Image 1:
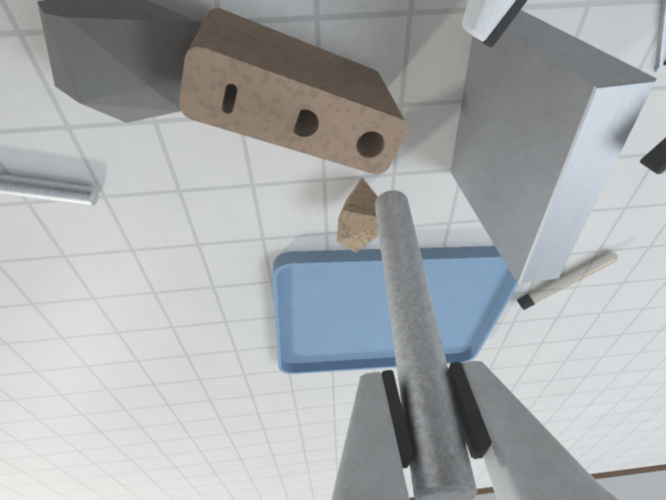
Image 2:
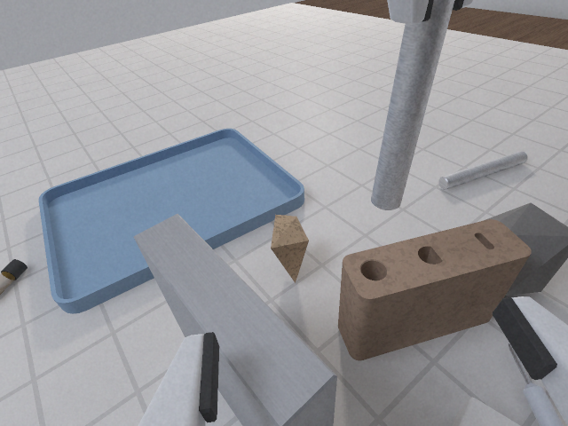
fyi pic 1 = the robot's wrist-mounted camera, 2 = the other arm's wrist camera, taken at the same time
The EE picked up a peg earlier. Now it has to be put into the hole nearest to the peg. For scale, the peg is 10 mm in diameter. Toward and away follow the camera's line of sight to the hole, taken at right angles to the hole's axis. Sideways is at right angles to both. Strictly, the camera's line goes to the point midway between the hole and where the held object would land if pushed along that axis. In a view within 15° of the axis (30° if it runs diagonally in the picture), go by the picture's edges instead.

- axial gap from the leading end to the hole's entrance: 35.9 mm
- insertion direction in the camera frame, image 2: [0.07, 0.75, 0.66]
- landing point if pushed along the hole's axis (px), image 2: [374, 269]
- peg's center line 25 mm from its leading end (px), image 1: [402, 261]
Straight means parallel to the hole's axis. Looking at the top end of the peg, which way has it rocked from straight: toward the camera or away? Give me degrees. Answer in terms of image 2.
Away from the camera, 5.2°
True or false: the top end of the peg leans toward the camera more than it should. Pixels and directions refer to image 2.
False
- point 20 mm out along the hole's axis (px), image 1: [381, 174]
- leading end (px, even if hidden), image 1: [391, 202]
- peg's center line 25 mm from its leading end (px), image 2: [400, 134]
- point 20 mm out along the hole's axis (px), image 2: [379, 235]
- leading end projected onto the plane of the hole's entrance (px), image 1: [370, 145]
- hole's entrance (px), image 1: [370, 145]
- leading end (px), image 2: [385, 202]
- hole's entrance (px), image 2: [374, 269]
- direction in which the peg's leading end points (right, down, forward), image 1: [0.00, -0.69, 0.72]
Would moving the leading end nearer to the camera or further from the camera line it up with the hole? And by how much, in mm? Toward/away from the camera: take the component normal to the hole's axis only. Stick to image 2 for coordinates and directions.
nearer, 0.1 mm
